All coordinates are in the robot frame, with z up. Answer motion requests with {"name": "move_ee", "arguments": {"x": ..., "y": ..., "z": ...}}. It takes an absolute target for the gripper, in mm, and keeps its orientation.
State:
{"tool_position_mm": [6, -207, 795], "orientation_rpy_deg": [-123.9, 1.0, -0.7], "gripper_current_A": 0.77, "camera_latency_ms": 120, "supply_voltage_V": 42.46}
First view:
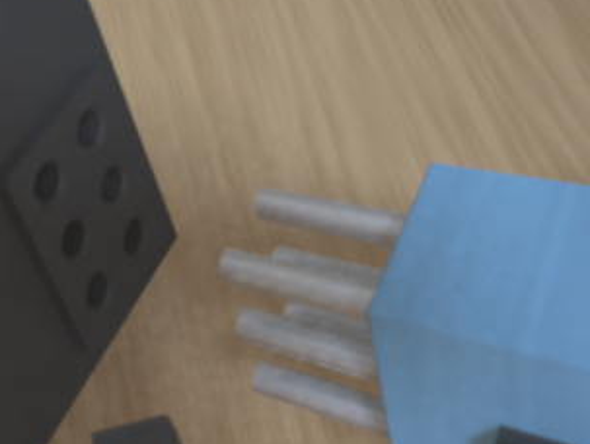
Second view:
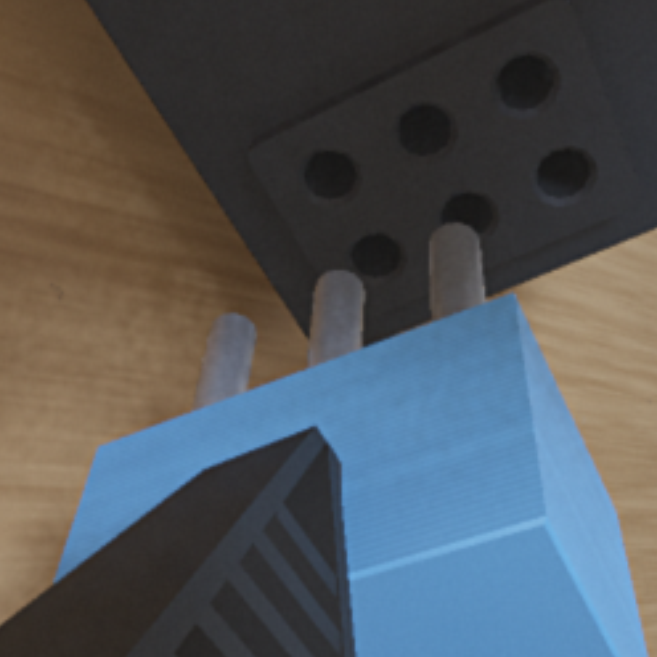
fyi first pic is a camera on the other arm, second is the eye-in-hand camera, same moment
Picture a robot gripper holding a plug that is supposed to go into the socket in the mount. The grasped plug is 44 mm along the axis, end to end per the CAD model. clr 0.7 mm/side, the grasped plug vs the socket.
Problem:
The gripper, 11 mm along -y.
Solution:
{"name": "move_ee", "arguments": {"x": 6, "y": -218, "z": 795}}
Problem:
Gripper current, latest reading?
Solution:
0.77 A
